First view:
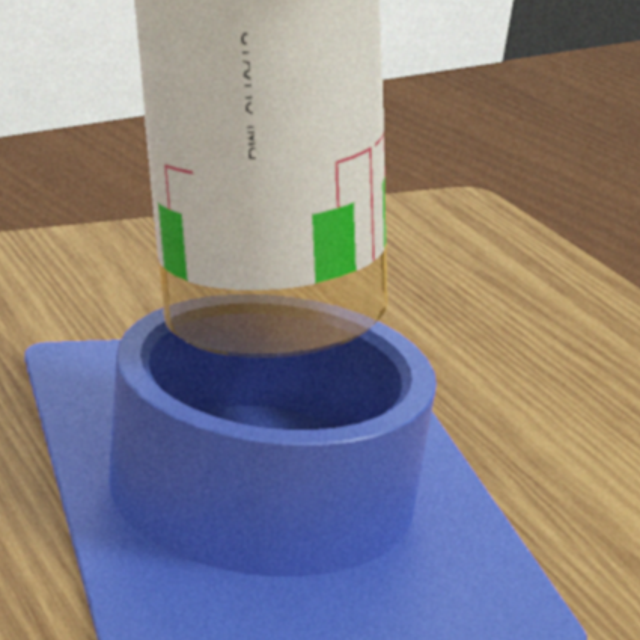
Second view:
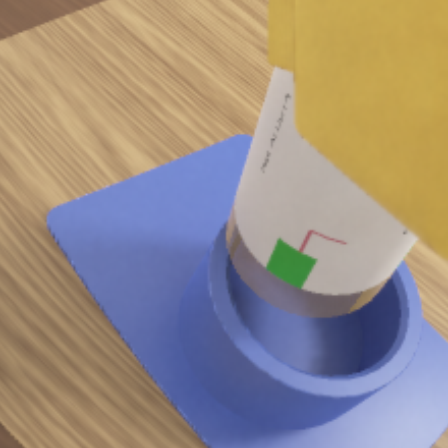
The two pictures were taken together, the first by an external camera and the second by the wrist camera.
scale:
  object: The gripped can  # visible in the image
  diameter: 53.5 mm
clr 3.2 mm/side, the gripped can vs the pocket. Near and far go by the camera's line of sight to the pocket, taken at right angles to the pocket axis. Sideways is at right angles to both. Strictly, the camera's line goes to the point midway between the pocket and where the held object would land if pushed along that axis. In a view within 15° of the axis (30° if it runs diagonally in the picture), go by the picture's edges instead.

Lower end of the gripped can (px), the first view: (275, 314)
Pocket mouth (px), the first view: (275, 361)
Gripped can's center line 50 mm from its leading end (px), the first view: (263, 111)
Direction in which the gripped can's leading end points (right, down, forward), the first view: [0.10, 0.89, 0.44]
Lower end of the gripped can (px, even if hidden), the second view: (308, 245)
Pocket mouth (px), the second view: (322, 288)
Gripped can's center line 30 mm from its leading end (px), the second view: (336, 190)
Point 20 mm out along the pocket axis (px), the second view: (351, 256)
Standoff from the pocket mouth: 5.9 mm
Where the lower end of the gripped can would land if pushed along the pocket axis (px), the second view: (301, 254)
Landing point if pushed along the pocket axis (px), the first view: (272, 336)

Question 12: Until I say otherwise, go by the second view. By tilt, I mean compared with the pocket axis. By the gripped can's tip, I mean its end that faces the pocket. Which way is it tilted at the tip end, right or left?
right

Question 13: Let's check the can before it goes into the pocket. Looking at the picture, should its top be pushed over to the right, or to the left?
Right

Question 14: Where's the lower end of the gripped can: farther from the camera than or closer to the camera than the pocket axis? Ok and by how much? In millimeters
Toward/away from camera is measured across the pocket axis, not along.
Farther, 5.2 mm

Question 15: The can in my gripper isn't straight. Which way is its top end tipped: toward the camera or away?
Toward the camera.

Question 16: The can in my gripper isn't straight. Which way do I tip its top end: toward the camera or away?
Away from the camera.
